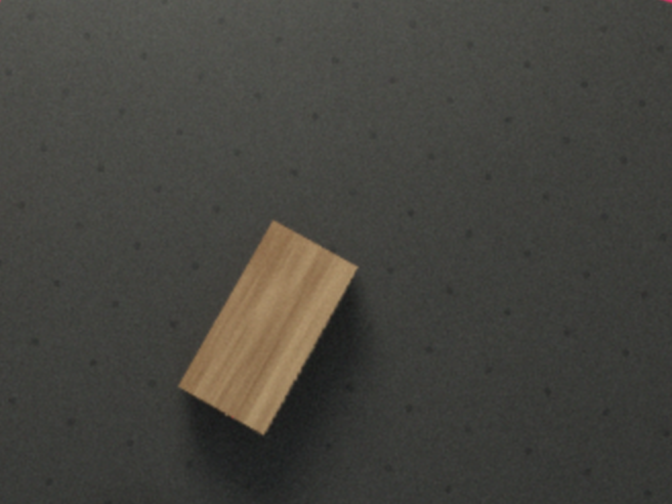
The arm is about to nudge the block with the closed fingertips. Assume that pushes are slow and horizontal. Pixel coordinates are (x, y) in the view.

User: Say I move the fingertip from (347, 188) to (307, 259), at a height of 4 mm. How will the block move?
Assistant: It slides along with almost no turn.
